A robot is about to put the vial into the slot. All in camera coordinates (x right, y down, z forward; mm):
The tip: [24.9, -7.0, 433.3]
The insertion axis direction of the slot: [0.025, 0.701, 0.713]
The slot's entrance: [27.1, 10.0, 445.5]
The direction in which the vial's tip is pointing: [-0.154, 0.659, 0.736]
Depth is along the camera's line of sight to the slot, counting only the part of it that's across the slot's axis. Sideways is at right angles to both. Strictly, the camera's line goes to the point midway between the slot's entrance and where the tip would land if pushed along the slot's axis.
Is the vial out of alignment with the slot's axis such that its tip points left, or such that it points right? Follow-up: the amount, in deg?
10° left
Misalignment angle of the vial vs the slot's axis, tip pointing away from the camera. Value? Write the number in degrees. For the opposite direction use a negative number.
2
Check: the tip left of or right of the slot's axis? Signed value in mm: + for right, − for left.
-2
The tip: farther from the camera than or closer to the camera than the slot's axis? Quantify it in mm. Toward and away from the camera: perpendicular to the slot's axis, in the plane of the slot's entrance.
4 mm farther
